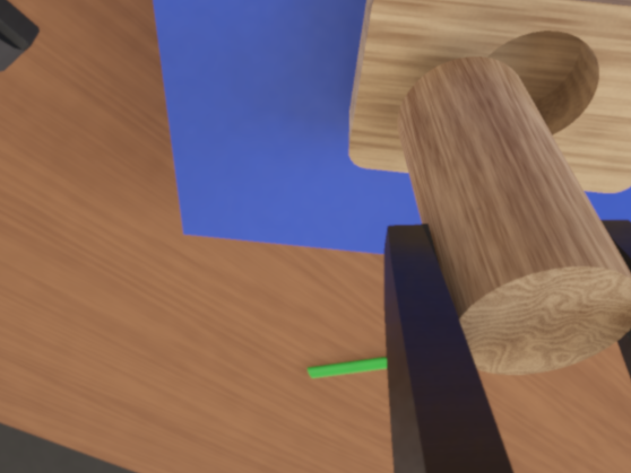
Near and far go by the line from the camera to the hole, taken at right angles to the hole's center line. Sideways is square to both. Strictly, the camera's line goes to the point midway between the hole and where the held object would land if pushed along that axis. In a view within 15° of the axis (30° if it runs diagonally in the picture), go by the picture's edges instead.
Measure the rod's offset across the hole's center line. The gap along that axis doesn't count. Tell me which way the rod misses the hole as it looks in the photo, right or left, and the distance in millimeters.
Left, 17 millimeters
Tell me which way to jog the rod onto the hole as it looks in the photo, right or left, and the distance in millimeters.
Right, 17 millimeters
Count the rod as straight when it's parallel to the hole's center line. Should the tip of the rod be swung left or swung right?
It should be swung right.
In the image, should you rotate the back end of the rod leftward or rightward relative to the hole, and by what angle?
Leftward, 6°
